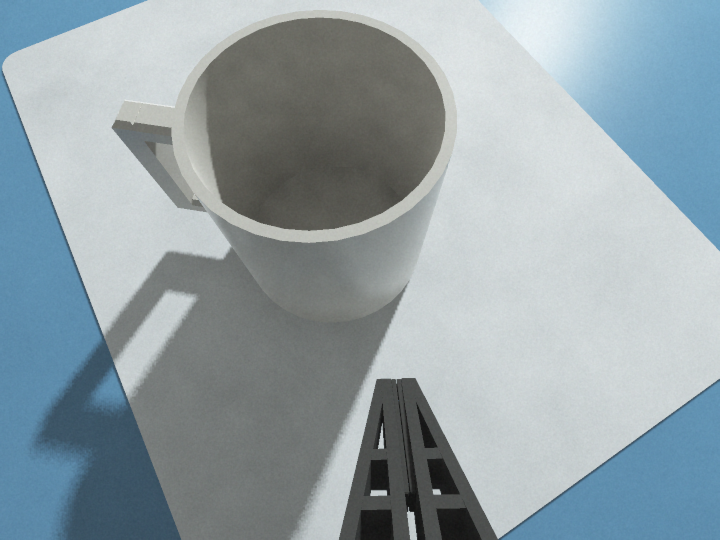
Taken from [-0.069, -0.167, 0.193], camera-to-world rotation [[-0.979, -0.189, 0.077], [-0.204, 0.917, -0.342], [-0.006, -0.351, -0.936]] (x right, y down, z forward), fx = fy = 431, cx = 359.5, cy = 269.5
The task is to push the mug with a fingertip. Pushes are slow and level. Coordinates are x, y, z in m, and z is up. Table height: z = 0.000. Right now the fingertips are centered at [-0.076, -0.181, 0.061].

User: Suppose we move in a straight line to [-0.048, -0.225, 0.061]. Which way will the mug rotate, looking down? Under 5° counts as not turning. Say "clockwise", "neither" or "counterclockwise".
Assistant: neither

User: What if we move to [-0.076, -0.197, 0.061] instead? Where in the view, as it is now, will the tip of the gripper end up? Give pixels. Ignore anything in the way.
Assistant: [404, 335]

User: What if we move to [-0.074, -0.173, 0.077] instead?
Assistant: [383, 411]
